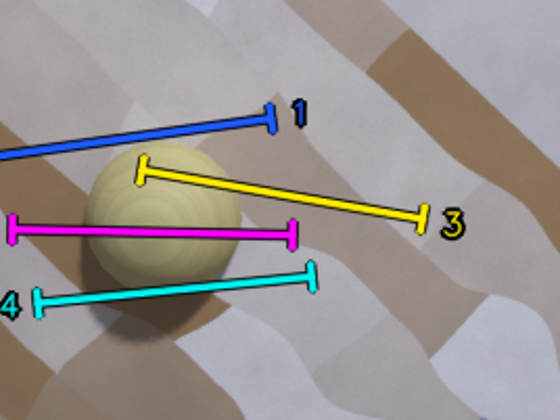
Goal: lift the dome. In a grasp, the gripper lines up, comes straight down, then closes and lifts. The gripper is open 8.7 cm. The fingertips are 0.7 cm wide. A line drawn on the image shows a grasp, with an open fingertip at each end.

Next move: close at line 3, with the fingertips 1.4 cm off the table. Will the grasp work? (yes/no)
no
